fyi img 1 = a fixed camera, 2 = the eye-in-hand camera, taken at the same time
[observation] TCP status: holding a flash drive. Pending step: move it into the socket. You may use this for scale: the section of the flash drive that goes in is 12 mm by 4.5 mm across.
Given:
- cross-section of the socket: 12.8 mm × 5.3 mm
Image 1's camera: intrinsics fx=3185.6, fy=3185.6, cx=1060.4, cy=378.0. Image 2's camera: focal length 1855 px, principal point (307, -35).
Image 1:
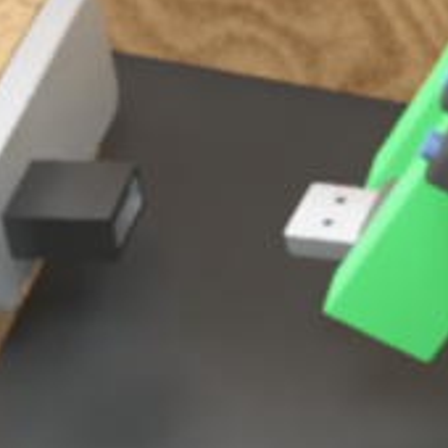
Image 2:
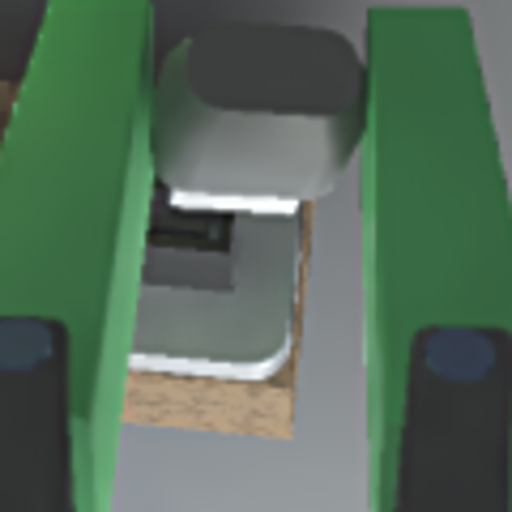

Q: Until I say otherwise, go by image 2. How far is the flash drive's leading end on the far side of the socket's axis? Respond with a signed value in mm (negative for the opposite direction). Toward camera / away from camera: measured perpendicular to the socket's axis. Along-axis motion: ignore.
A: -8

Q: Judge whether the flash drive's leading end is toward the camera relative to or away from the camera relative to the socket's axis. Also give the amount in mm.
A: Toward, 8 mm
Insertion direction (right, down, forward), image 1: [-1.00, -0.03, 0.04]
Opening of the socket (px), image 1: (127, 211)
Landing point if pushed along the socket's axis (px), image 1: (102, 213)
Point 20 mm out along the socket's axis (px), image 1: (253, 215)
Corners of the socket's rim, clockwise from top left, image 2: (113, 185), (224, 195), (219, 240), (106, 229)
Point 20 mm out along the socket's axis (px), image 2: (153, 154)
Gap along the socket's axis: 31 mm

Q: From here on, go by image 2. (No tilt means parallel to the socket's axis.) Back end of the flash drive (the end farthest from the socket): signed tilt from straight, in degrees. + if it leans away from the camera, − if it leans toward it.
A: -2°

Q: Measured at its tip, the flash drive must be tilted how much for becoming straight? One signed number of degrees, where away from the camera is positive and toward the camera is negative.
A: -2°
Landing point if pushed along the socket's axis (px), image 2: (241, 273)

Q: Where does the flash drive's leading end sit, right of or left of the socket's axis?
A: Right
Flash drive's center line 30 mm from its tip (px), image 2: (271, 76)
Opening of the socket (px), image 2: (165, 212)
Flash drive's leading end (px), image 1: (301, 218)
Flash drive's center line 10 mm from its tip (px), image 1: (363, 226)

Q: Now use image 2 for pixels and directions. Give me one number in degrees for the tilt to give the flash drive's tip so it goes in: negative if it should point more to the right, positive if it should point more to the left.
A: -8°
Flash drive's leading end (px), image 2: (232, 187)
